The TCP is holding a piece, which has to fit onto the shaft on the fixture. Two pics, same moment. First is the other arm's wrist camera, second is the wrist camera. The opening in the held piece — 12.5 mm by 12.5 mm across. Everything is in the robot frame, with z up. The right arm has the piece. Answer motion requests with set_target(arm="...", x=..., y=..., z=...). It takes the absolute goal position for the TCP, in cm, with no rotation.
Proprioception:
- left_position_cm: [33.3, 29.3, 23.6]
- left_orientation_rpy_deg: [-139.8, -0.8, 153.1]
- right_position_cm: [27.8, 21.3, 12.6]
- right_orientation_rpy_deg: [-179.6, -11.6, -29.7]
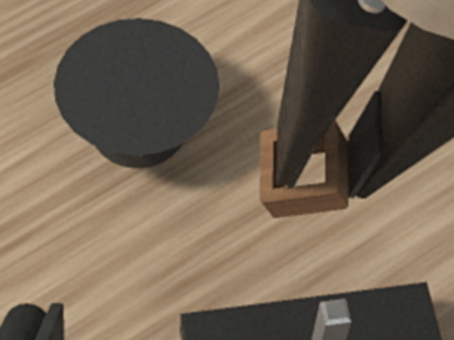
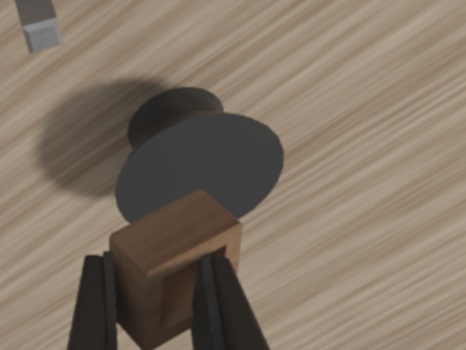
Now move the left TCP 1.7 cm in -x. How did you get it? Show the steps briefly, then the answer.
Now at [33.3, 29.3, 23.6]
Move by [-1.7, 0.0, 0.0]
x: 33.3 - 1.7 = 31.6
y: 29.3 + 0.0 = 29.3
z: 23.6 + 0.0 = 23.6
Answer: set_target(arm="left", x=31.6, y=29.3, z=23.6)
